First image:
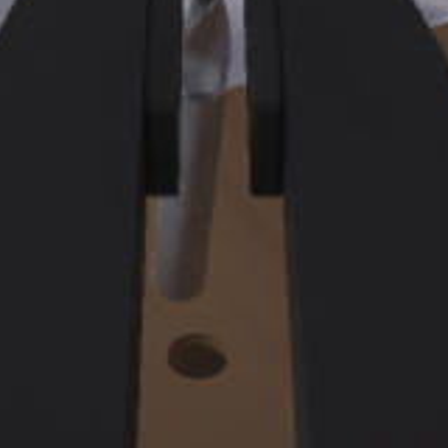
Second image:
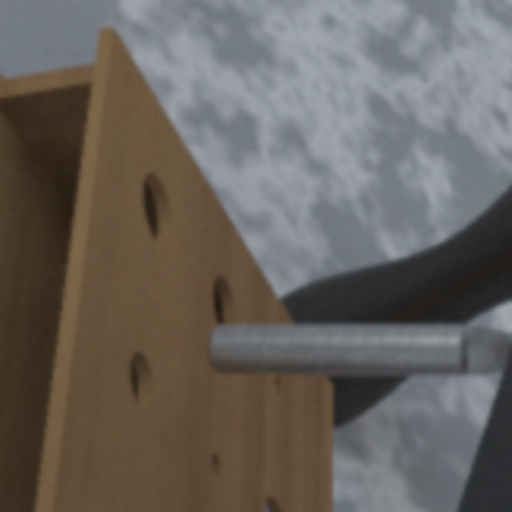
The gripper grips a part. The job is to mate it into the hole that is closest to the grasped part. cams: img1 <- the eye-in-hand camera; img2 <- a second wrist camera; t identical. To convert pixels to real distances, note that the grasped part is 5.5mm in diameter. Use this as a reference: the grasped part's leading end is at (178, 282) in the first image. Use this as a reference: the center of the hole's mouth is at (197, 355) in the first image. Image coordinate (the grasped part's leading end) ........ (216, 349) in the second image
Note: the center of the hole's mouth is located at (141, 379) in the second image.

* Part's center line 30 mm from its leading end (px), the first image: (199, 67)
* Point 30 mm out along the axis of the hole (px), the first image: (194, 117)
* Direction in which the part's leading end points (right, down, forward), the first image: [-0.06, 0.81, 0.59]
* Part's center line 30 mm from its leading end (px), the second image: (480, 350)
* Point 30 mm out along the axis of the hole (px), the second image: (405, 338)
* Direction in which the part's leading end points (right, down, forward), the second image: [-0.99, 0.01, 0.15]
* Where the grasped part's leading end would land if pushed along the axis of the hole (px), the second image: (138, 361)
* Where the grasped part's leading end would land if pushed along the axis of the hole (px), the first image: (179, 348)
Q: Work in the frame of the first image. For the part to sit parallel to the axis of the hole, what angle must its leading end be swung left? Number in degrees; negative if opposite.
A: -4.4
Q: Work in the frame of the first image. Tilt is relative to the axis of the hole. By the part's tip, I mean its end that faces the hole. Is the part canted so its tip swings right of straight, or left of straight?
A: Left
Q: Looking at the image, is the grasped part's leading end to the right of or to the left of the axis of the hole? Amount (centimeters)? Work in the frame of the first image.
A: Left, 0.18 cm
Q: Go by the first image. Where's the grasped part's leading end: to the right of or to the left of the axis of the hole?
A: Left
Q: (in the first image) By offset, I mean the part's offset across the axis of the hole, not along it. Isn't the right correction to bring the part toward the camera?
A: Yes
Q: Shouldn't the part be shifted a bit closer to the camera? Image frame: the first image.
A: Yes
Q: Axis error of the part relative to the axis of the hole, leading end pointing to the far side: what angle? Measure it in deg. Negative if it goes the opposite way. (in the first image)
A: +9.2
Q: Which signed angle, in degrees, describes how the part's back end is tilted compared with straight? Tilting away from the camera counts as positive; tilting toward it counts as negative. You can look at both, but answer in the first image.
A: -9.2°
